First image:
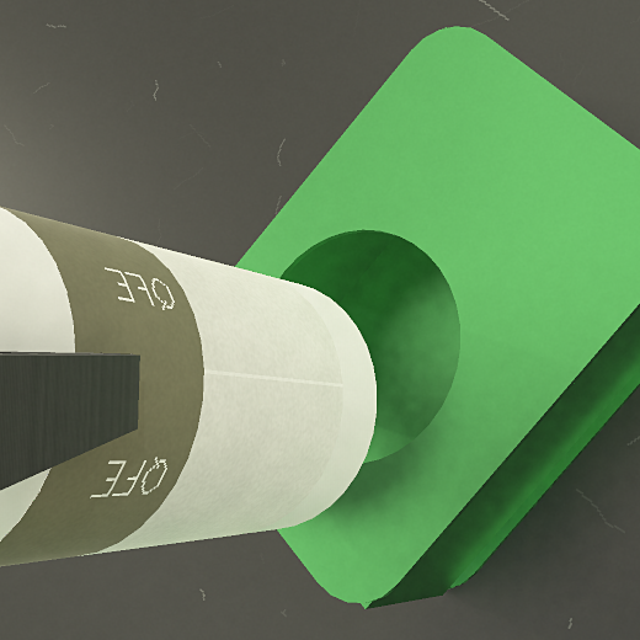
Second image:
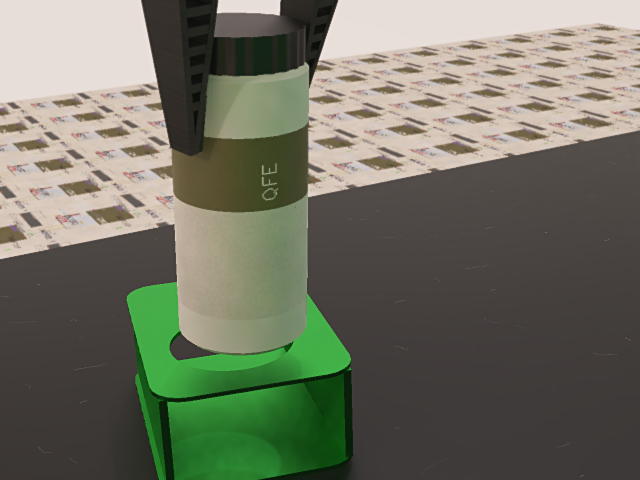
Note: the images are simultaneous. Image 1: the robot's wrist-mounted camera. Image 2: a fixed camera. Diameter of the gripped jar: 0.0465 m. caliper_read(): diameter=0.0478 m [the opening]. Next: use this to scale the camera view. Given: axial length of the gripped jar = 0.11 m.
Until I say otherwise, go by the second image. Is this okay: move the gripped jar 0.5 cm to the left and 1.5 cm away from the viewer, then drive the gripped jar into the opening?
Not yet. Swing the gripped jar's back end 2° to the left, pivoting on its leading end. Then make that move, and push it straight in.
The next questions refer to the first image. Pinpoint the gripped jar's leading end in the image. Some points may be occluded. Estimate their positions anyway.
(275, 402)
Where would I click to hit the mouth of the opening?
(352, 343)
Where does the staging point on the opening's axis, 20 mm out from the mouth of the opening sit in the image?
(301, 328)
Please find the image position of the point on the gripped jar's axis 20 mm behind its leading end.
(213, 398)
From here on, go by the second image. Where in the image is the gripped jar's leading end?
(243, 327)
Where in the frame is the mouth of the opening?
(231, 341)
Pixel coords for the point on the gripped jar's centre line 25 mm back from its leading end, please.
(242, 264)
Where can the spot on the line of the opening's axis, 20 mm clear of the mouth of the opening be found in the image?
(228, 293)
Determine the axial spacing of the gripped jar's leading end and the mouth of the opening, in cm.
1.3
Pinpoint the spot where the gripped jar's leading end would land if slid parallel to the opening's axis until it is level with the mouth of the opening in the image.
(245, 358)
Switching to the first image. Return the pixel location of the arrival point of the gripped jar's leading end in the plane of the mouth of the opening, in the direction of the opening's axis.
(309, 408)
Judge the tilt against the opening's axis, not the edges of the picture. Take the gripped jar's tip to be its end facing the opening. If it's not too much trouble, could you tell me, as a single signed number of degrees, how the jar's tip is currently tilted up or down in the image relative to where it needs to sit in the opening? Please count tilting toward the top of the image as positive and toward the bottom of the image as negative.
+3°
